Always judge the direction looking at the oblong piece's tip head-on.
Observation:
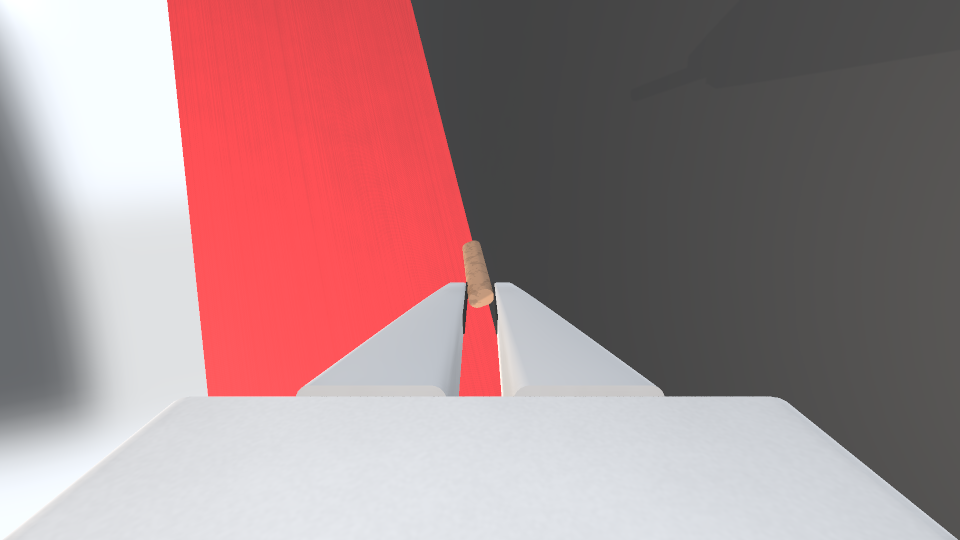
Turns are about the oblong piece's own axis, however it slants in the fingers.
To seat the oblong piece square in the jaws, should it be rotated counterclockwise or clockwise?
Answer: Counterclockwise
